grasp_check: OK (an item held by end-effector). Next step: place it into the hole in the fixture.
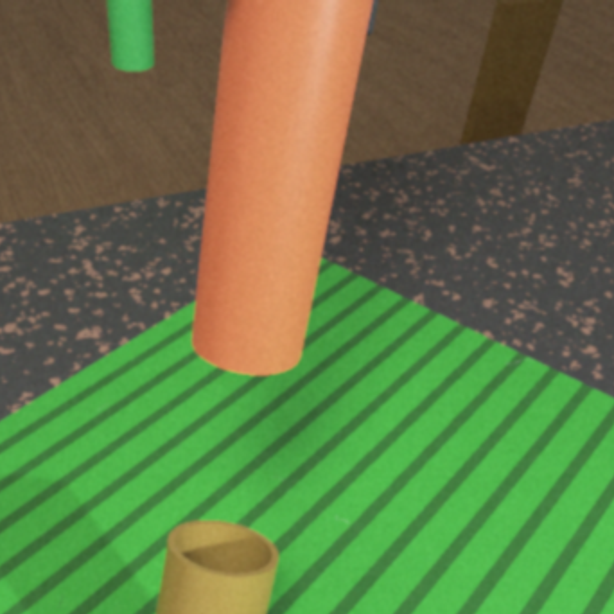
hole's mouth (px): (223, 546)
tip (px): (246, 346)
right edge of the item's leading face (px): (300, 355)
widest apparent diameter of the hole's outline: 98 px
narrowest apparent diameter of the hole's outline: 47 px
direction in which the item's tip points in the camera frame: [-0.13, 0.81, 0.57]
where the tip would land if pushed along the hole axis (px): (208, 552)
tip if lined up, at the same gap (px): (262, 345)
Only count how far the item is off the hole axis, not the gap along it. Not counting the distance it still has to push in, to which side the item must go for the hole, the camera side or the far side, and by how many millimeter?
To the far side, 5.5 mm.
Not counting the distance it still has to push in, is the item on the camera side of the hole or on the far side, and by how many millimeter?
On the camera side, 5.5 mm.
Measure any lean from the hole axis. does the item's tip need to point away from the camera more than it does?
no
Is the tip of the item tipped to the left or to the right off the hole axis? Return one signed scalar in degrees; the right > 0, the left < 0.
+1
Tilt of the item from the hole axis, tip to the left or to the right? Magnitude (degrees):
1 deg right
